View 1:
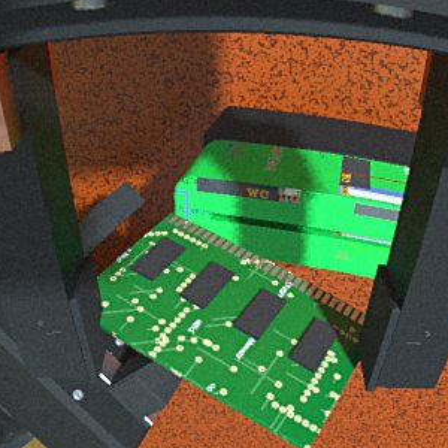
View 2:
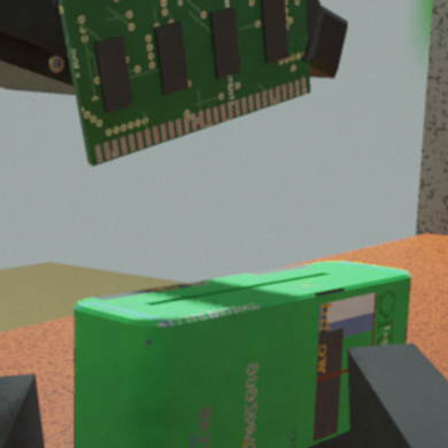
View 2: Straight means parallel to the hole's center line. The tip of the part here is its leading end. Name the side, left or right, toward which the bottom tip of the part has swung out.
right

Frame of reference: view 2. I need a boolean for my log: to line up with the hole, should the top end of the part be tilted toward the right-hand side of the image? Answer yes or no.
yes

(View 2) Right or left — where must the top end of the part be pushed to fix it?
It must be pushed to the right.

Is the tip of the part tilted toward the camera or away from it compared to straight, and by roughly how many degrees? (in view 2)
Away from the camera, 17.2°

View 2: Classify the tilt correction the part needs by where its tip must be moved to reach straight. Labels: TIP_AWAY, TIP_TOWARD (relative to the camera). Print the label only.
TIP_TOWARD

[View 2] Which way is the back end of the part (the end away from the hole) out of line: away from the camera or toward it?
Toward it

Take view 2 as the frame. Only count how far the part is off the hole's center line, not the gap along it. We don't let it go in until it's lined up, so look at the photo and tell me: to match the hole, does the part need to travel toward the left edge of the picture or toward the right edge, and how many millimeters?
Toward the right edge, 10.0 mm

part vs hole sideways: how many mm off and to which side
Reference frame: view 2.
10.0 mm, left

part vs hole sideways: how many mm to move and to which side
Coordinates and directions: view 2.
10.0 mm, right

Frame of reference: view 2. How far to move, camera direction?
1.6 mm toward the camera.

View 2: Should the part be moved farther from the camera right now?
No
